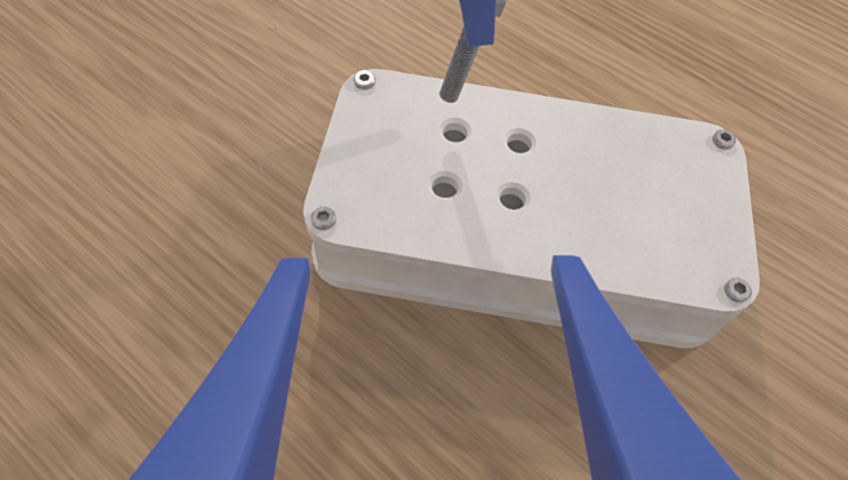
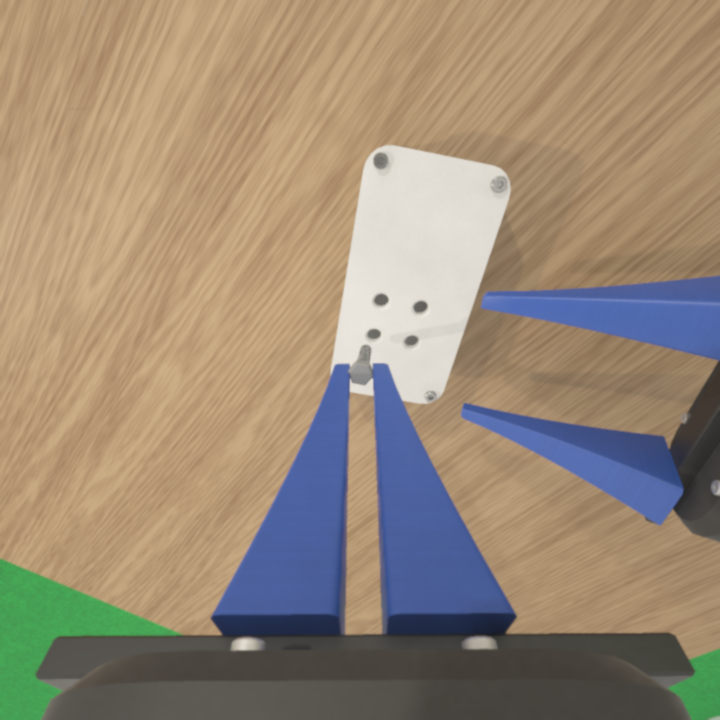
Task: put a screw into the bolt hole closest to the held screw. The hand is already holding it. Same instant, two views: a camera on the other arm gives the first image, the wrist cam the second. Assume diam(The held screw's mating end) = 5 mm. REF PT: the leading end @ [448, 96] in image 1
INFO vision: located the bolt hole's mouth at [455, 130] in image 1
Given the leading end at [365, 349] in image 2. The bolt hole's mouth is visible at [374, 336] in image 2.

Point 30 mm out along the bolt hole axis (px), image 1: [468, 38]
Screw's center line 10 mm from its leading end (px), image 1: [460, 65]
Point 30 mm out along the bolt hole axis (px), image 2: [374, 370]
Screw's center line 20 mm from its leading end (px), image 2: [362, 364]
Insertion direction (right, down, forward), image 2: [0.04, -0.46, 0.89]
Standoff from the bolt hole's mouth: 8 mm
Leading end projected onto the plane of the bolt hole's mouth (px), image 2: [366, 340]
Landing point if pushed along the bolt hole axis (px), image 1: [445, 119]
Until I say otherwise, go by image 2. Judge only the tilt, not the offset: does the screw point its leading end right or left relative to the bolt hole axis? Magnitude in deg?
Right, 2.4°
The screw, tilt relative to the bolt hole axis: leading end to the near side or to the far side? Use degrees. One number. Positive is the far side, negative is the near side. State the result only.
10.9
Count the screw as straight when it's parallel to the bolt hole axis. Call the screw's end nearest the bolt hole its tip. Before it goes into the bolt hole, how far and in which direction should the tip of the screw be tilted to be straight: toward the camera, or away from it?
10.9° toward the camera
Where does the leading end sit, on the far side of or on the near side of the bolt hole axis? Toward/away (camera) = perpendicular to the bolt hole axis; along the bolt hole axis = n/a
Far side
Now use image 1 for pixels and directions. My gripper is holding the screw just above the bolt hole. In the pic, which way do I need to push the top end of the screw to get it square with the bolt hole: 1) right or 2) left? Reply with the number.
2
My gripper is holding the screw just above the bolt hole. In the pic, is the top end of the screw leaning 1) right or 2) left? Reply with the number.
1
